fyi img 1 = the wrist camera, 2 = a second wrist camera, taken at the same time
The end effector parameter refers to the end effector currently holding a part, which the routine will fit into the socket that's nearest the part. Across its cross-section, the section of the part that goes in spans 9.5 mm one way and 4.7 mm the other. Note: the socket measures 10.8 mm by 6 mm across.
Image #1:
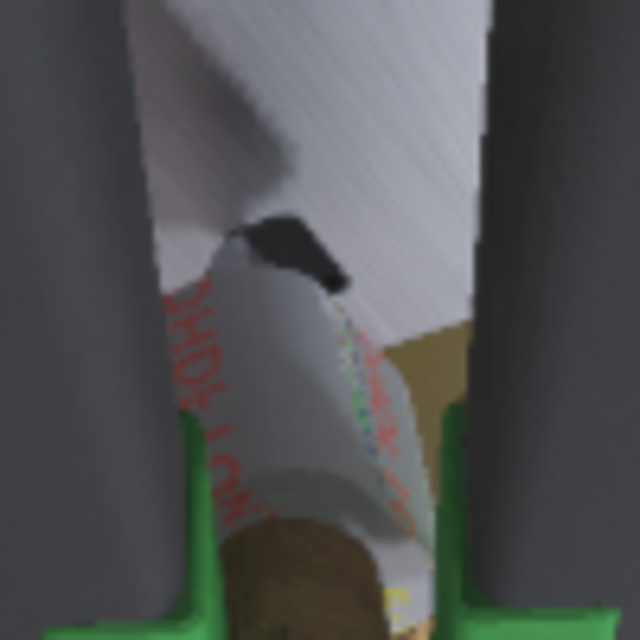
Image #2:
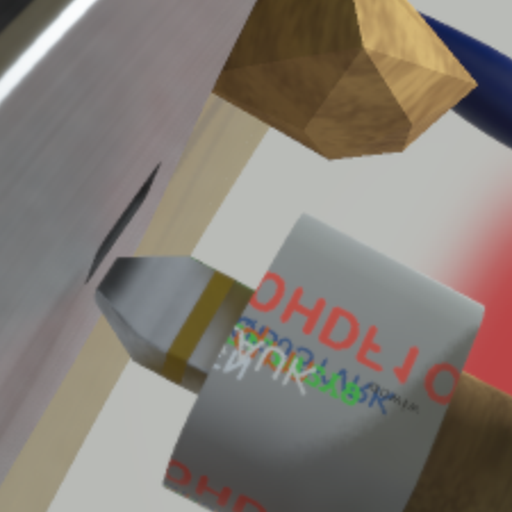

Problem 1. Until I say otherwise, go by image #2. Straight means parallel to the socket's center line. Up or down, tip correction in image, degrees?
Up 3.3°
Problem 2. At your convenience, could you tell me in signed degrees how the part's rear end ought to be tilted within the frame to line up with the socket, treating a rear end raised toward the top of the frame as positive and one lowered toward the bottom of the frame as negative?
-3.3°
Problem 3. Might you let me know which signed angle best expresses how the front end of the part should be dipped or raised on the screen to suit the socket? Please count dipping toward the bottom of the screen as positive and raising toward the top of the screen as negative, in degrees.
-3.3°
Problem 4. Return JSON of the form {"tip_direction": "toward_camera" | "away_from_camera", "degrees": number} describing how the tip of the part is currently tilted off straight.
{"tip_direction": "away_from_camera", "degrees": 5.5}
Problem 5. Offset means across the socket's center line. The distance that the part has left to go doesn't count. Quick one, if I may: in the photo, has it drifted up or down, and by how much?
Down, 4.9 mm
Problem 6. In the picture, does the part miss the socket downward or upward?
It misses downward in the picture.
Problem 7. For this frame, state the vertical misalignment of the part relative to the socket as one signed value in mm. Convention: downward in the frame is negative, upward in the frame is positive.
-4.9 mm
